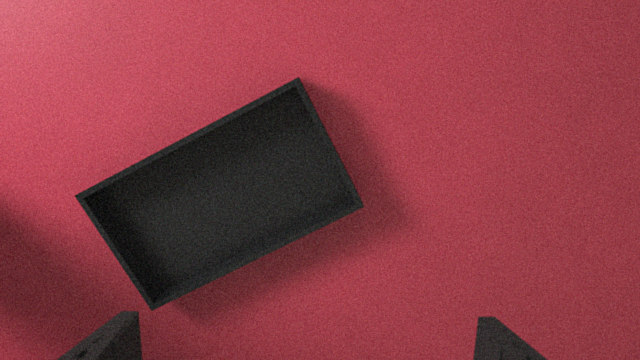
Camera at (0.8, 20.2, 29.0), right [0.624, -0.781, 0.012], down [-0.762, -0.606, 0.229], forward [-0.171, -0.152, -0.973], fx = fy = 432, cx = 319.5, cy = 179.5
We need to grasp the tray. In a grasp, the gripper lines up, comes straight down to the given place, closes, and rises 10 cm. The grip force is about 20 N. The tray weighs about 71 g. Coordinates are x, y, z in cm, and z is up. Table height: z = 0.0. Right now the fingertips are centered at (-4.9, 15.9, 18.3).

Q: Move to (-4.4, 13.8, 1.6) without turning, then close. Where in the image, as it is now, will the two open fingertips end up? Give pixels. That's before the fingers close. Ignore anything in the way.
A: (270, 202) and (411, 205)

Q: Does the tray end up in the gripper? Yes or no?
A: Yes

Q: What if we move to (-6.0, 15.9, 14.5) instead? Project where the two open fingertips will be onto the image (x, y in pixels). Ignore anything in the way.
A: (164, 298) and (417, 302)

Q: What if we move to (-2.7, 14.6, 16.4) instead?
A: (238, 276) and (531, 281)
